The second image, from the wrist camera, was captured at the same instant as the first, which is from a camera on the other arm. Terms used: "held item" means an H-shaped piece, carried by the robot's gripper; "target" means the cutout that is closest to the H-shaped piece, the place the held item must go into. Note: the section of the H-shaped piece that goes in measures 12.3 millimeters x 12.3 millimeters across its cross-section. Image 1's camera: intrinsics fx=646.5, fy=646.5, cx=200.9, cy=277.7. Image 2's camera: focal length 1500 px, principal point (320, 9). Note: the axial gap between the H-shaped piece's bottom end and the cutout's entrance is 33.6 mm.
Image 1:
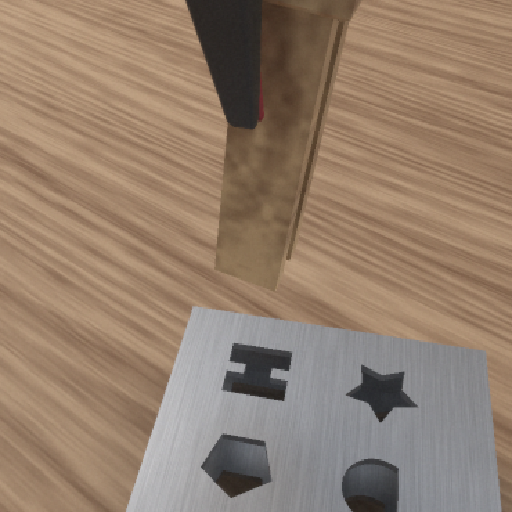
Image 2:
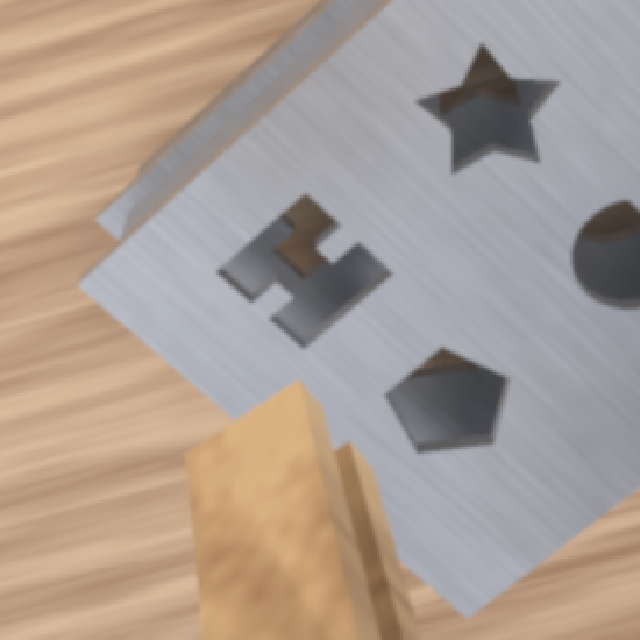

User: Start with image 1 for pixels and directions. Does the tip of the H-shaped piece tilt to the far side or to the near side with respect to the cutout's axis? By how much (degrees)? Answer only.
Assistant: far side, 6.4°

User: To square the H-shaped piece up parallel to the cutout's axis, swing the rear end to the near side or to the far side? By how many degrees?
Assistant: far side, 6.4°

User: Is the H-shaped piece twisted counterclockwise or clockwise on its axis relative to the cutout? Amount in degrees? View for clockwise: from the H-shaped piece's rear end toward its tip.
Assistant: clockwise, 10.6°

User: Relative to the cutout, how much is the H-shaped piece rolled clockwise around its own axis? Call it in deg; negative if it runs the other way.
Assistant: 10.6

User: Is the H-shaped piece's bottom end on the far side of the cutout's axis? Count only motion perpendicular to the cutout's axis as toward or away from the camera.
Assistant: yes

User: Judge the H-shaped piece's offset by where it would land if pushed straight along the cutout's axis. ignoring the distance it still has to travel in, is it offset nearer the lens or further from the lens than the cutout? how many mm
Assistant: further from the lens, 1.6 mm

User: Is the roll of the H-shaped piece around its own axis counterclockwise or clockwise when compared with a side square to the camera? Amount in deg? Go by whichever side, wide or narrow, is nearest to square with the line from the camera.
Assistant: clockwise, 13.7°

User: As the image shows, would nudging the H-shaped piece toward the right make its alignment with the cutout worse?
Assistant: No

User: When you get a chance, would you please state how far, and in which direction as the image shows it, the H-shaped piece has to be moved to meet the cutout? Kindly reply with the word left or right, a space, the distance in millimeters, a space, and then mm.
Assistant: right 1.5 mm

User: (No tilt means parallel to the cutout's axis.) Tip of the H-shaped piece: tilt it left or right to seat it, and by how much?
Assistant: Right by 4.5°

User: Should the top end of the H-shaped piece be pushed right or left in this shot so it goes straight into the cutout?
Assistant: Left.
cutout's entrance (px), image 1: (257, 370)
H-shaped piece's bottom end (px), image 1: (256, 258)
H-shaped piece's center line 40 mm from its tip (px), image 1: (285, 81)
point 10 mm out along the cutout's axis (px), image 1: (259, 342)
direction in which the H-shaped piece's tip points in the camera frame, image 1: [-0.04, 0.62, 0.78]
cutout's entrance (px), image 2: (304, 272)
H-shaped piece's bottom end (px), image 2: (280, 461)
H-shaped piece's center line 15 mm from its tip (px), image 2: (302, 575)
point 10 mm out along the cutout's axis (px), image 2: (304, 320)
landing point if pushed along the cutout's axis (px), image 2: (284, 274)
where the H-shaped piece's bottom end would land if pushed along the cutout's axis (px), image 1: (251, 364)
